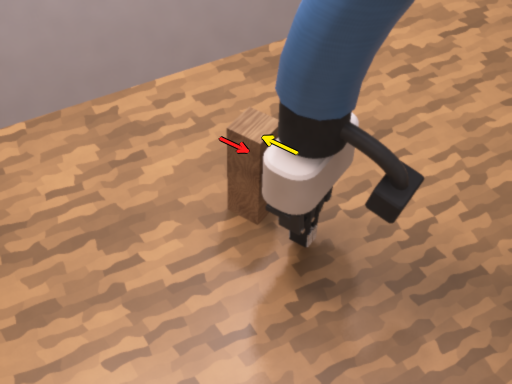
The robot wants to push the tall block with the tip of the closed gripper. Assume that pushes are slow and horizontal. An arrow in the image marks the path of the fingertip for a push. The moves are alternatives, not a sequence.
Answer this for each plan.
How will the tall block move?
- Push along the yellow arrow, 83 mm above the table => It starts to tip over.
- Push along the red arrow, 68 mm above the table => It starts to tip over.
